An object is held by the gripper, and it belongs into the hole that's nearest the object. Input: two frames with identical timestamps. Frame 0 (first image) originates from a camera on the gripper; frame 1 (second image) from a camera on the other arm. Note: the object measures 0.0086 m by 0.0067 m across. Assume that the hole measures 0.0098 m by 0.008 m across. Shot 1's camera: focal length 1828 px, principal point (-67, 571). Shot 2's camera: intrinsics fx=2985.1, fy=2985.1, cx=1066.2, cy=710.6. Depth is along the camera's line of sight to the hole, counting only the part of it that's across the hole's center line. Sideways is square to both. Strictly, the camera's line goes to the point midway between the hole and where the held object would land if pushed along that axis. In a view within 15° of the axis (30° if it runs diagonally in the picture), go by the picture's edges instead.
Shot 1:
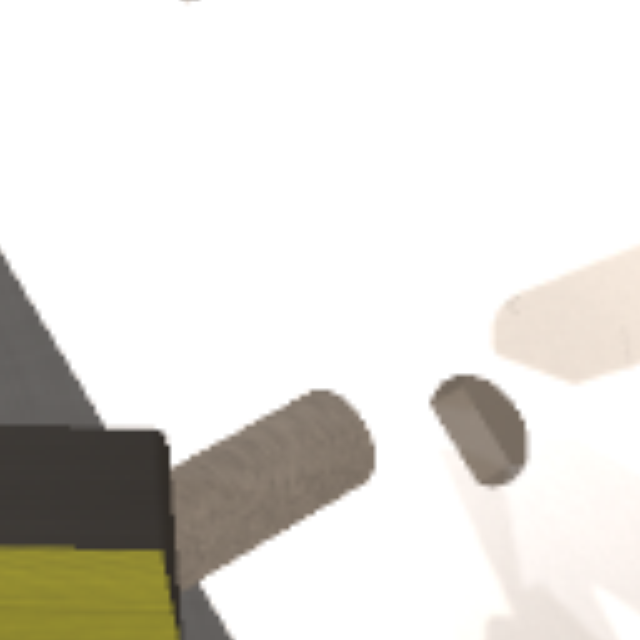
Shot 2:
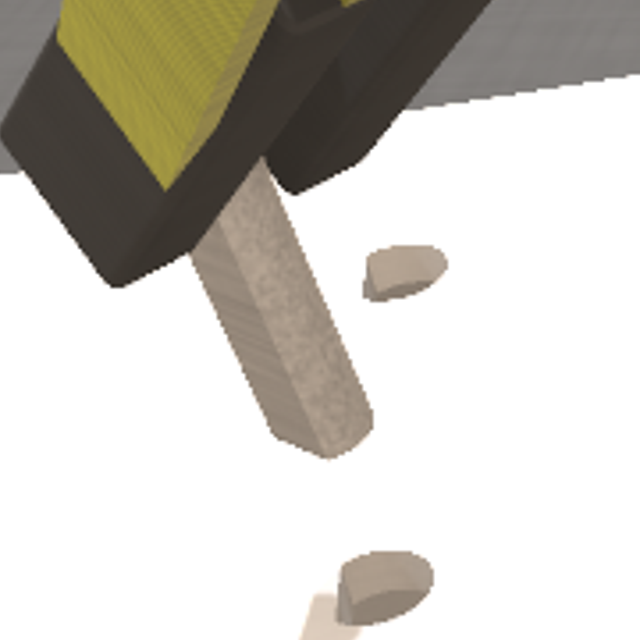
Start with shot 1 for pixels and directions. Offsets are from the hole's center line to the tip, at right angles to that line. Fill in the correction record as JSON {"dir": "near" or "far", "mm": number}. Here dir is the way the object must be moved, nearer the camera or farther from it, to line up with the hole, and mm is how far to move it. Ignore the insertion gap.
{"dir": "near", "mm": 1}
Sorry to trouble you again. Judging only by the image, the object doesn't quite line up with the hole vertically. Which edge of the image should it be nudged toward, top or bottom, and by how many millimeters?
Bottom, 5 mm
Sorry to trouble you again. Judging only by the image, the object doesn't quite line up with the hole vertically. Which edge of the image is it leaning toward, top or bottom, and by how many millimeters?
Top, 5 mm
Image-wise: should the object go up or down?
Down
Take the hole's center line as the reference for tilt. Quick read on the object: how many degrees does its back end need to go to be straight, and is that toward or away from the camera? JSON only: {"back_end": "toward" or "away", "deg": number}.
{"back_end": "toward", "deg": 5}
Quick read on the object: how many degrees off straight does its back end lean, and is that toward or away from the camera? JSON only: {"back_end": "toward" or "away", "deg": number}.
{"back_end": "away", "deg": 5}
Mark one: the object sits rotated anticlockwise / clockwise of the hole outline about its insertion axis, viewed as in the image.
anticlockwise
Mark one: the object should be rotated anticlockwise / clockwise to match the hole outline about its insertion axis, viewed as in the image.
clockwise
